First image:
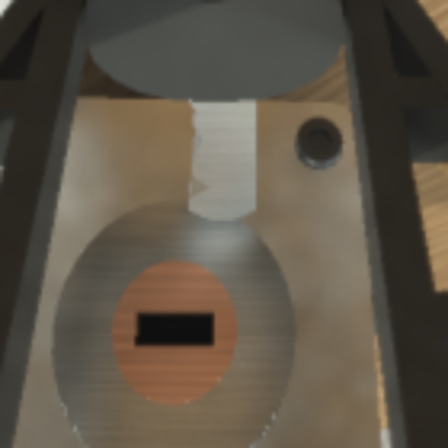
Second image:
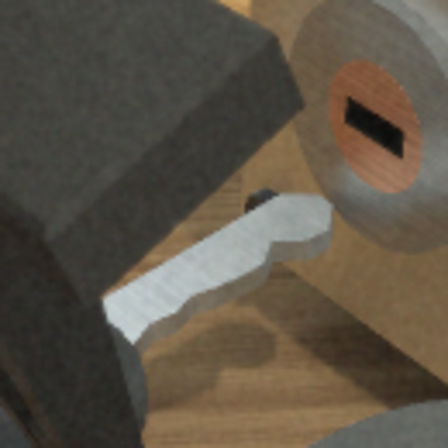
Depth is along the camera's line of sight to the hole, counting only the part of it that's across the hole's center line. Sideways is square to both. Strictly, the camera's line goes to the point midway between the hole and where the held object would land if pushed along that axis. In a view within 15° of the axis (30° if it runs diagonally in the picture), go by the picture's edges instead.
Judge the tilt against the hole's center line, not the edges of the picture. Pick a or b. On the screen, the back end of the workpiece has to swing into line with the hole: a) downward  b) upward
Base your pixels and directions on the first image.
a
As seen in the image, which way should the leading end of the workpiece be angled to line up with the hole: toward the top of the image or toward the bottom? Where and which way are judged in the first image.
top
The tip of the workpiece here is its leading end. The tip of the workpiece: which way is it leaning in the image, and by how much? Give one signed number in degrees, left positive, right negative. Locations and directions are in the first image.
-3°
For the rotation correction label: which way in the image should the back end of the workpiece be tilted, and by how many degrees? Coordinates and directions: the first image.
Right, 3°
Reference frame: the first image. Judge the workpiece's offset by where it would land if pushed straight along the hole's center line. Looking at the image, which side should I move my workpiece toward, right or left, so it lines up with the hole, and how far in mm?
Left, 5.0 mm
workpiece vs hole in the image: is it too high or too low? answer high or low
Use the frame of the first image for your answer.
high
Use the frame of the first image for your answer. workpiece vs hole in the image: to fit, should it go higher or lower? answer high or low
low
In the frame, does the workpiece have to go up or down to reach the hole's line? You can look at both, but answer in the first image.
It has to go down in the frame.
